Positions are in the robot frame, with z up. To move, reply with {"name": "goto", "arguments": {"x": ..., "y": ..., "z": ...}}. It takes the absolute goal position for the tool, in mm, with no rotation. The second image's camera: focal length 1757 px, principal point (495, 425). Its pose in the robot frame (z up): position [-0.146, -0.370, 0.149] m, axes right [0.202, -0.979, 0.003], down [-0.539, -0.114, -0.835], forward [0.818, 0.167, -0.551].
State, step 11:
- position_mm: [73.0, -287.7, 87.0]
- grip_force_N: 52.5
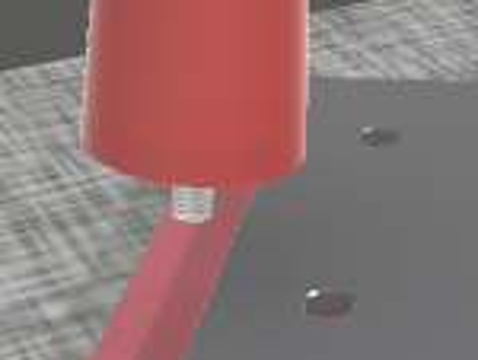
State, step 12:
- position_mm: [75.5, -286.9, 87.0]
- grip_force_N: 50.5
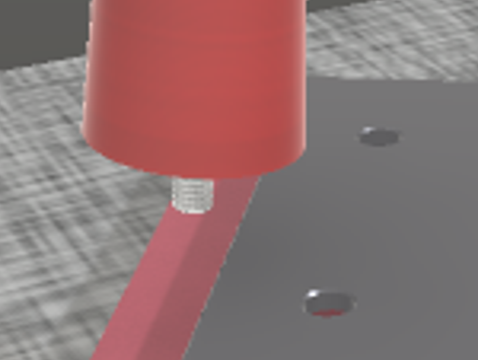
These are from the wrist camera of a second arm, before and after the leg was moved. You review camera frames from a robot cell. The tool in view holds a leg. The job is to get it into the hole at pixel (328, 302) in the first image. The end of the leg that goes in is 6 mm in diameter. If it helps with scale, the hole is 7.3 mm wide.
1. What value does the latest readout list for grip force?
50.5 N
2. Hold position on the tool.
{"name": "goto", "arguments": {"x": 75.5, "y": -286.9, "z": 87.0}}
